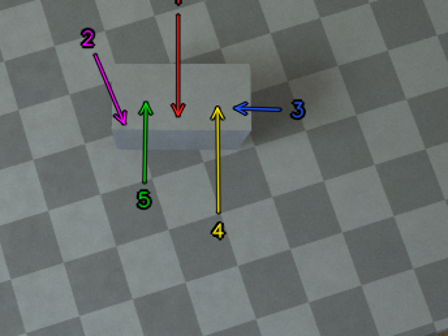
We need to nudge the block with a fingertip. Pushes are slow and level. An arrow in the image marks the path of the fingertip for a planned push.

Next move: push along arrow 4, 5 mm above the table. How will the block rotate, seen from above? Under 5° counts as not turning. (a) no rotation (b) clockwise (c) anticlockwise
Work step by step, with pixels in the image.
The push goes from (218, 212) to (217, 108).
In the image, it goes mostly up.
The center of mass is at (178, 109). Projected to the push's height, it's at (177, 118).
The push's line passes right of the center of mass.
Pushing up, right of the center of mass, turns it counterclockwise.
Answer: c
